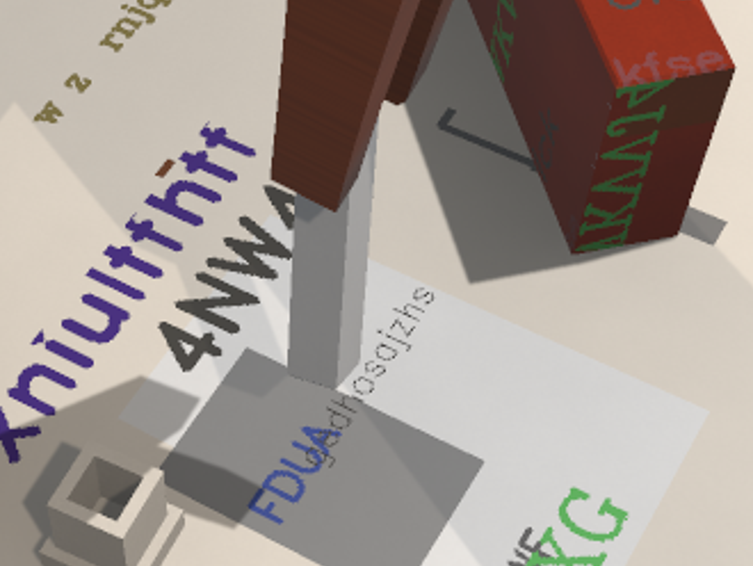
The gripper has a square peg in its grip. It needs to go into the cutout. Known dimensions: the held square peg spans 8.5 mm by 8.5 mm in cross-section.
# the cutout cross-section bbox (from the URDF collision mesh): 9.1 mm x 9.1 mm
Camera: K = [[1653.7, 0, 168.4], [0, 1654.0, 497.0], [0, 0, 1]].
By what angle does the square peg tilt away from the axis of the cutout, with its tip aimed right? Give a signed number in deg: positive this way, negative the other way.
-2
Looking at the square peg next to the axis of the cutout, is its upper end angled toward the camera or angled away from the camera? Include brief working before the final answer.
Tip at (323, 371)
20 mm back along its center line: (330, 260)
If it were straight, that would be at (328, 292)
The difference has a component of 38.1 px away from the camera
At about 5.38 px/mm, that's 38.1 / 5.38 = 7.1 mm
Its upper end leans asin(7.1 / 20) = 21° that way, so its tip points toward the camera
Final answer: Away
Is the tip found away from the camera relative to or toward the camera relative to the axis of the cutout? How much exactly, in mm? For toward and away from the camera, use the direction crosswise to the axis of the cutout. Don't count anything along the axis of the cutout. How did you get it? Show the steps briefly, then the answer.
Tip at (323, 371), cutout at (105, 488)
Gap along the axis ≈ 10.5 mm
Pushed straight in, it lands at (320, 408)
Its miss has a component of 72.3 px away from the camera
Scale that way ≈ 5.28 px/mm
Offset = 72.3 / 5.28 = 13.7 mm
Final answer: Away, 13.7 mm
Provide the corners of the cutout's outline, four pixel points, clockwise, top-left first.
(94, 455), (144, 477), (116, 521), (66, 499)
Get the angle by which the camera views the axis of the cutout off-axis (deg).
31 degrees
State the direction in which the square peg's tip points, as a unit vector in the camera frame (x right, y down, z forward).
[0.01, 0.78, 0.63]
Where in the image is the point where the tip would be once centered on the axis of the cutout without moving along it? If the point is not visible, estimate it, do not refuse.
(100, 453)
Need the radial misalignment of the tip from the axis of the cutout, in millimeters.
37.6 mm
